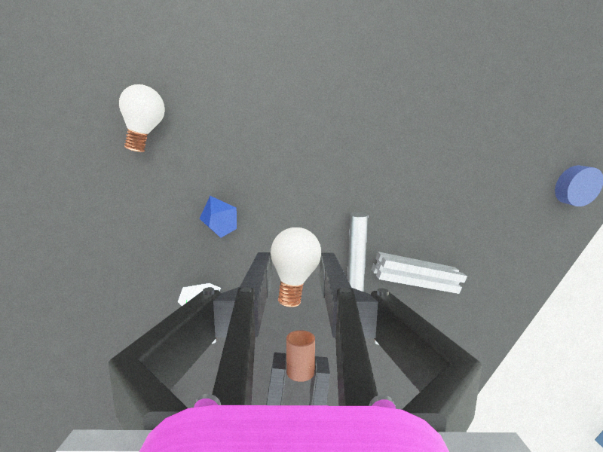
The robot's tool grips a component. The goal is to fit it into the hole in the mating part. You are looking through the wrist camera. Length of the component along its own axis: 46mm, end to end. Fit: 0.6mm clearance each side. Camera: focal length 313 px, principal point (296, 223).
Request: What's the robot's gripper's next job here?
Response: Swing the component's back end 7.1° left, pivoting on its leading end. Move the component 7.2 mm right. Then slide it straight in.
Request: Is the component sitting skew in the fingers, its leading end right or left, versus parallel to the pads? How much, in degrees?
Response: Left, 7.1°
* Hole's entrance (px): (300, 338)
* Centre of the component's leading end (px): (289, 301)
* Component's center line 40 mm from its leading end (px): (297, 238)
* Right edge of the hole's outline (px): (313, 338)
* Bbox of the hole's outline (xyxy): [288, 331, 313, 345]
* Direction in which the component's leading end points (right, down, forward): [-0.13, 0.97, 0.22]
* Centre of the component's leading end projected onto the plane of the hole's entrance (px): (289, 337)
